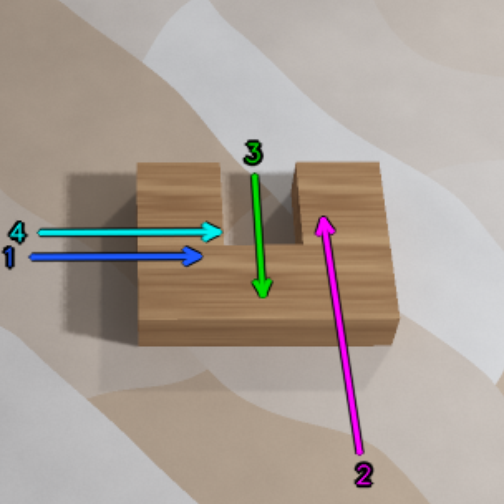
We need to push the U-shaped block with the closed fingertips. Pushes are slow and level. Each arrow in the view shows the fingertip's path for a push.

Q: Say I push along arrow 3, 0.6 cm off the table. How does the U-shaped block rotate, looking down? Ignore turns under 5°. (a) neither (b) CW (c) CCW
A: a
